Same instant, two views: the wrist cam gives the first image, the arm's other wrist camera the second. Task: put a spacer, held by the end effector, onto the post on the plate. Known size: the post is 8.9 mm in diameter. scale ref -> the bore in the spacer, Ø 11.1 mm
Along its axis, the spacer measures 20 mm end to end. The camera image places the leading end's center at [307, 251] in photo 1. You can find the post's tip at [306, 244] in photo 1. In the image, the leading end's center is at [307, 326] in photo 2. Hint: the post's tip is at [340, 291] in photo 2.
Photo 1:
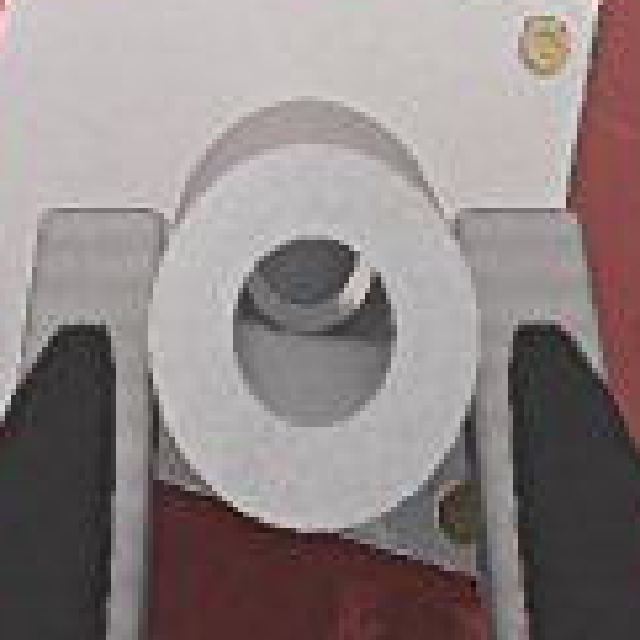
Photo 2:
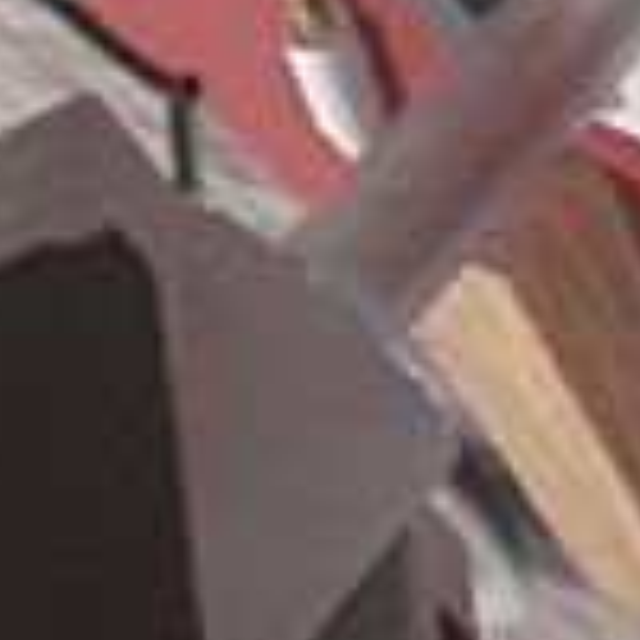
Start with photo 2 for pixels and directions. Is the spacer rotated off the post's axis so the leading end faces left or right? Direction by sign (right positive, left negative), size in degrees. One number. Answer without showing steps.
0
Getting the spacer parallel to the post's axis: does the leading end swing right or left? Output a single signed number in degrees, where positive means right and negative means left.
0
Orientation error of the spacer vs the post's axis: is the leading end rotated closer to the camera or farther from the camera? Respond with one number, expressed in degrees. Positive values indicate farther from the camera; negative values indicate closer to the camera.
0
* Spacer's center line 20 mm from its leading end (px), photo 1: [313, 329]
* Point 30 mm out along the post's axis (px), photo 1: [315, 369]
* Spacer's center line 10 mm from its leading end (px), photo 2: [189, 458]
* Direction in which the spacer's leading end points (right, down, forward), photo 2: [0.66, -0.70, 0.27]
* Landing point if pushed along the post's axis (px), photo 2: [339, 290]
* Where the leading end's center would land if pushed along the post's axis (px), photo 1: [307, 242]
